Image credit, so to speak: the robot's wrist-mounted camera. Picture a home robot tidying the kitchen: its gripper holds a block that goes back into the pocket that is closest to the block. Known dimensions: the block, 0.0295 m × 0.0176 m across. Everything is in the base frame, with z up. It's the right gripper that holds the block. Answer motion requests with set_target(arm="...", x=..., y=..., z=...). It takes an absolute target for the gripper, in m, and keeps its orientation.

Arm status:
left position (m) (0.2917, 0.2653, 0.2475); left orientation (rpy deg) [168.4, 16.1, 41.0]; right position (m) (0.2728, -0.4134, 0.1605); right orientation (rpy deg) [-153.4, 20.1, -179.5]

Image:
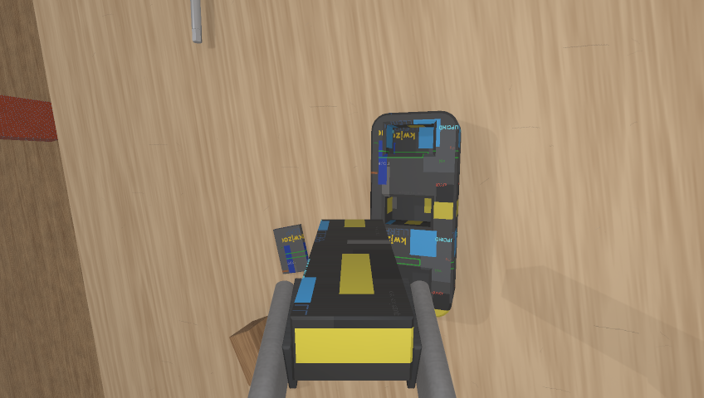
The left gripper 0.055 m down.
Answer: set_target(arm="left", x=0.2917, y=0.2653, z=0.1925)
